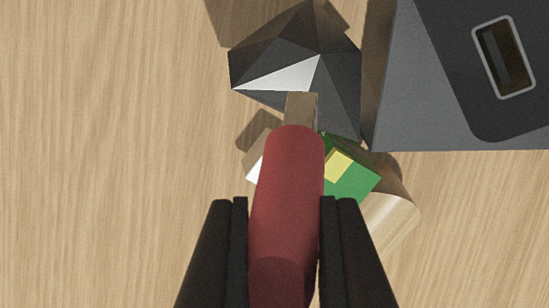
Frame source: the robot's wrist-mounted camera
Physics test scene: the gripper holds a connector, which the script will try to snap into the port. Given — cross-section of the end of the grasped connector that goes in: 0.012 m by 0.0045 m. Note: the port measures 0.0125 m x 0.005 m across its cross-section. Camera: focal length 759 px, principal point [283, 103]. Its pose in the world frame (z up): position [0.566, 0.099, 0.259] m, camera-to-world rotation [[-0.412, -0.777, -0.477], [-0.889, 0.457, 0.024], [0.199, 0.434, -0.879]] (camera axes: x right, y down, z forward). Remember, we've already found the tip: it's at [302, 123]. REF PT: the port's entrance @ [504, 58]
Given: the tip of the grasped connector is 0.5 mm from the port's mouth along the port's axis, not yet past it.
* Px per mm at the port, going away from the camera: 5.9
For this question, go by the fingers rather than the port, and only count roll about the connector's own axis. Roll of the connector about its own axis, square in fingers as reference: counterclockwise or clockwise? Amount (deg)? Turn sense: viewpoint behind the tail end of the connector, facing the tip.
0 deg
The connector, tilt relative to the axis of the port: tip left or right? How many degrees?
Right, 5 deg
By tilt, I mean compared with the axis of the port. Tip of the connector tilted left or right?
Right
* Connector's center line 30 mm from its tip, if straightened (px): [299, 260]
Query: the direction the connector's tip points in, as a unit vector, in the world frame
[0.00, -0.33, -0.94]
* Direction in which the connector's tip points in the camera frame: [0.11, -0.56, 0.82]
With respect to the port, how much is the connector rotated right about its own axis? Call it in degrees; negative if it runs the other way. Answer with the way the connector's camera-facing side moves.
26
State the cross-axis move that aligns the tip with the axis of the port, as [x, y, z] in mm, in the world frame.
[-1.4, -30.3, 8.0]
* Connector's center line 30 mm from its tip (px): [281, 265]
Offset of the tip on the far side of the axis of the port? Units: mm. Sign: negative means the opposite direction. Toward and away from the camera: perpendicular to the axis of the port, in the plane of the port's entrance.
4.6
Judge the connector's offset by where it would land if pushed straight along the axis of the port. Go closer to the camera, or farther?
Closer.
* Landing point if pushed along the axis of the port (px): [302, 121]
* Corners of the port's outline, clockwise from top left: [473, 30], [507, 17], [533, 85], [500, 97]
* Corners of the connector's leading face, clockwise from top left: [288, 89], [318, 91], [316, 154], [288, 152]
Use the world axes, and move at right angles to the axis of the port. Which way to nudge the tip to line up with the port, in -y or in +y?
-y
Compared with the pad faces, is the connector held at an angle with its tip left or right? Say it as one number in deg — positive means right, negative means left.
7
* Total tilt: 5 deg
